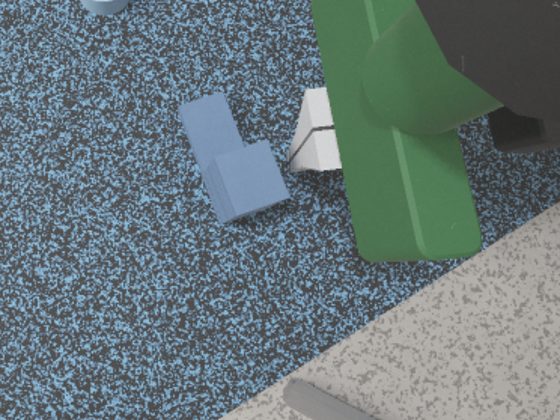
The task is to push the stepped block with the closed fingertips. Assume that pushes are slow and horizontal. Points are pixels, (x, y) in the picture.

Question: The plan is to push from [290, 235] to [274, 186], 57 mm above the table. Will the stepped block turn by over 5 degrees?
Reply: Yes.
